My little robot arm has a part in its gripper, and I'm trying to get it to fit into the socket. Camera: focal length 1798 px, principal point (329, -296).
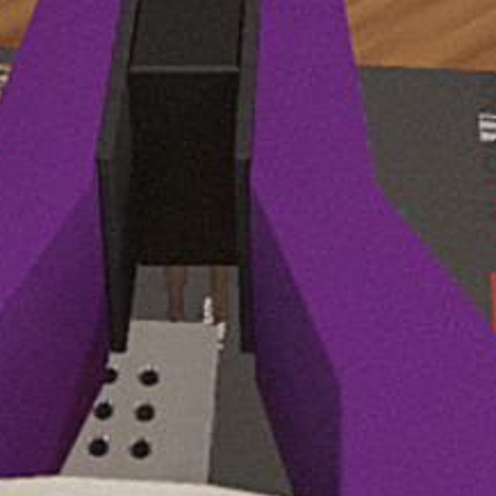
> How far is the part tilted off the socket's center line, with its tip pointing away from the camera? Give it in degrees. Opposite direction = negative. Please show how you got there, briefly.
If it were straight, the part would be seen about 40° from end-on
It's seen about 45° from end-on
Its upper end leans 45 - 40 = 5° further from the camera, so its tip points nearer to the camera
=> -5
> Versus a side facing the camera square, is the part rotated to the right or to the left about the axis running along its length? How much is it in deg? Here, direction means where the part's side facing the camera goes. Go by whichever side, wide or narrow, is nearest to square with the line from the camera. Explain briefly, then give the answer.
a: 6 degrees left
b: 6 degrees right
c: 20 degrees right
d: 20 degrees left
Across its tip, its midline runs from (172, 283) to (228, 283)
Square to the camera, that would run from (172, 285) to (228, 281)
So it's rolled about 6° to the left
=> a
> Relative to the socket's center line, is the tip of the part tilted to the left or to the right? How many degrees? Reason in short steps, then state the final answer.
Tip at (200, 283)
20 mm back along its center line: (192, 84)
If it were straight, that would be at (204, 102)
The difference has a component of 11.6 px to the left
At about 13.48 px/mm, that's 11.6 / 13.48 = 0.9 mm
Its upper end leans asin(0.9 / 20) = 3° that way, so its tip points to the right
=> right, 3 degrees
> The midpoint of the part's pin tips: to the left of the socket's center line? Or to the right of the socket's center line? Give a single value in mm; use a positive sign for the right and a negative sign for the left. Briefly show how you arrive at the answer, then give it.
Tip at (200, 283), socket at (124, 410)
Gap along the axis ≈ 16.4 mm
Pushed straight in, it lands at (198, 412)
Its miss has a component of 74.3 px to the right
Scale that way ≈ 11.86 px/mm
Offset = 74.3 / 11.86 = 6.3 mm
=> 6.3
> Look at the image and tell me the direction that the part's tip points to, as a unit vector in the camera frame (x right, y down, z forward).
[0.00, 0.89, 0.46]
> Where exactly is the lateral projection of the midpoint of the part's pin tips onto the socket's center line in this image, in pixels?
(122, 280)
